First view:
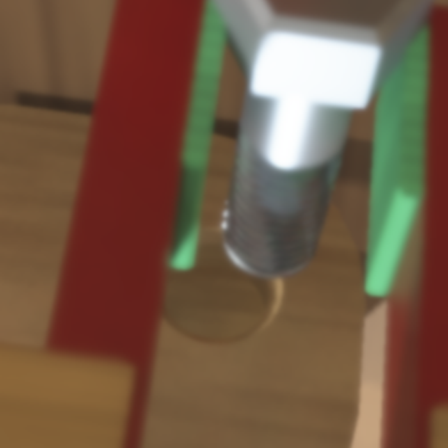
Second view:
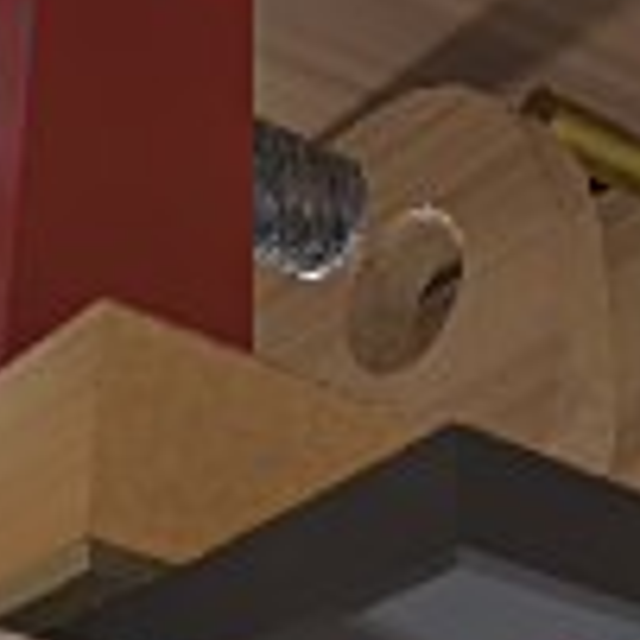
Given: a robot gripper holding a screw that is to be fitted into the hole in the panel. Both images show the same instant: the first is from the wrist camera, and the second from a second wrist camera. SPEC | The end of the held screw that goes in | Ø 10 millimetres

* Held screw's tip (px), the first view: [270, 238]
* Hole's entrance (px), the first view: [216, 284]
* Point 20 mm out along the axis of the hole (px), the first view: [233, 183]
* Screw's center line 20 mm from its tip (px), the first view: [294, 125]
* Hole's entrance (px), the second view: [402, 290]
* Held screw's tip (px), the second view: [330, 220]
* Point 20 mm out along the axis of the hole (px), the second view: [202, 204]
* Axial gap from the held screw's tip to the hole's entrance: 11 mm
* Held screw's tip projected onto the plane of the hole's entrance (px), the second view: [441, 270]
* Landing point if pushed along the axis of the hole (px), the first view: [258, 292]
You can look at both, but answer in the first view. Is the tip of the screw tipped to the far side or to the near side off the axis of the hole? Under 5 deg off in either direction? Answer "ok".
ok
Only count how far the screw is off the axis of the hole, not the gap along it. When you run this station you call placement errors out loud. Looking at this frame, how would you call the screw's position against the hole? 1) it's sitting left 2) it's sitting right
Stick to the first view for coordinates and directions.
2
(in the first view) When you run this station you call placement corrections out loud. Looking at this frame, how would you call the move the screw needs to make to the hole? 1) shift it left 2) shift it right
1
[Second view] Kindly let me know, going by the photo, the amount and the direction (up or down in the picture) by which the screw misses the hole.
Up, 3 mm
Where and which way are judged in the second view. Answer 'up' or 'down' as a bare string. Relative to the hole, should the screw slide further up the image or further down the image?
down
